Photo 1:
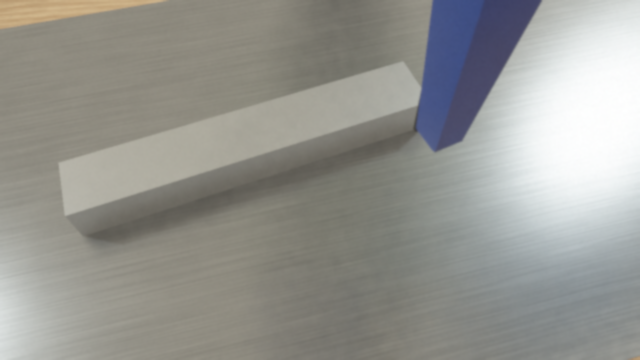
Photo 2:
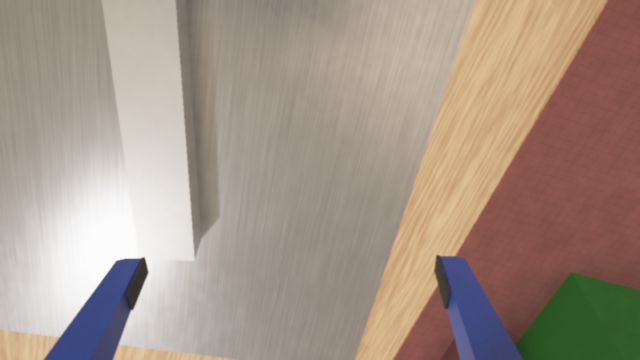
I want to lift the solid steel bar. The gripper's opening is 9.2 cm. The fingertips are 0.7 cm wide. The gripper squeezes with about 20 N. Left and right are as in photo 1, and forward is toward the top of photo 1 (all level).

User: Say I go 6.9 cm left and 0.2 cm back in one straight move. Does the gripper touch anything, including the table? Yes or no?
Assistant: No
